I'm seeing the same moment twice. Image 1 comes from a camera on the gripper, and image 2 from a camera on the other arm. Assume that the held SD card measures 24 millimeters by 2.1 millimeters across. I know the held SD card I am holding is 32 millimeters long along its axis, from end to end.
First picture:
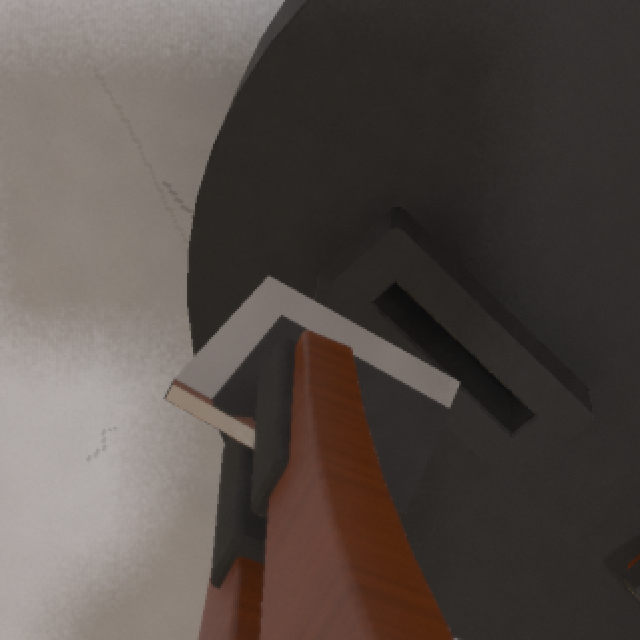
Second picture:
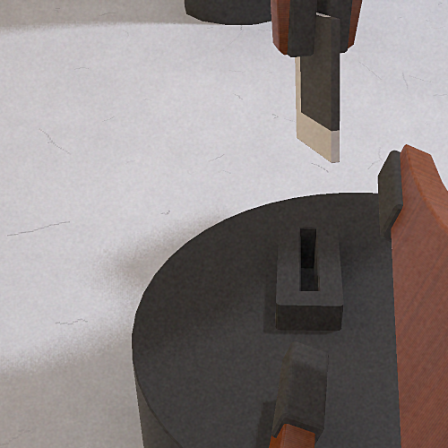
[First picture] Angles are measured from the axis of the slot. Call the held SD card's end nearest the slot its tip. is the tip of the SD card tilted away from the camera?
yes
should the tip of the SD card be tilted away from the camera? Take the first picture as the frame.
no
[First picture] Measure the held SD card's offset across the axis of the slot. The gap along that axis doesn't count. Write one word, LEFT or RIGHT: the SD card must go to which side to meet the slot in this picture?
RIGHT
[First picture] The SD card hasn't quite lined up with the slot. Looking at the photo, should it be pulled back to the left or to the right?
It should be pulled back to the right.
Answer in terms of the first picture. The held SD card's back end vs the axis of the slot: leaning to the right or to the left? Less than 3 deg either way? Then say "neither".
Left
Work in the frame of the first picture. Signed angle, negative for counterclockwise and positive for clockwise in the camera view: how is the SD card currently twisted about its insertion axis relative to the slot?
-19°
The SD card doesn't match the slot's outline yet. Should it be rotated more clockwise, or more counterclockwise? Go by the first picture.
It should be rotated more clockwise.
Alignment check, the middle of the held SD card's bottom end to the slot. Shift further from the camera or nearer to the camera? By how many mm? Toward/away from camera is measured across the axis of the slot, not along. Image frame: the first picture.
Further, 13.1 mm
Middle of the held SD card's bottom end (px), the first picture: [360, 335]
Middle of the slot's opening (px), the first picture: [455, 360]
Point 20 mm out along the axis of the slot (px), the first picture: [457, 441]
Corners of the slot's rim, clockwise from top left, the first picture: [371, 303], [395, 283], [536, 416], [512, 434]
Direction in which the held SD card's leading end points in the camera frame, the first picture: [0.28, -0.35, 0.90]
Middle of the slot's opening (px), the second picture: [308, 257]
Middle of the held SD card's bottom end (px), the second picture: [316, 149]
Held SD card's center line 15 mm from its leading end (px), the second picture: [316, 88]
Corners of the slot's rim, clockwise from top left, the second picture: [300, 227], [316, 227], [318, 290], [300, 290]
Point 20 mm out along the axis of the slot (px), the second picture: [312, 184]
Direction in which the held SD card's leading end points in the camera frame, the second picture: [0.00, 0.92, 0.39]
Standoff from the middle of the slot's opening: 19.9 mm
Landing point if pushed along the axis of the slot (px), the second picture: [313, 218]
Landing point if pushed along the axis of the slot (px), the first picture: [367, 263]
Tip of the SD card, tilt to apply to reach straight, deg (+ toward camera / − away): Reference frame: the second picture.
-11°
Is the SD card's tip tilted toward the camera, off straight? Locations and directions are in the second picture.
Yes.
